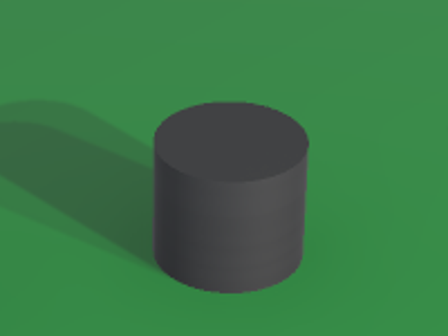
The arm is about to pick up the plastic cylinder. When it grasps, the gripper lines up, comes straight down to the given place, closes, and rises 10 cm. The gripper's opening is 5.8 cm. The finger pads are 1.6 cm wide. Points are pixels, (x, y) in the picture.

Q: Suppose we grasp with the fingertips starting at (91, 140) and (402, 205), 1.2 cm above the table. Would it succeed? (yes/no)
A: yes
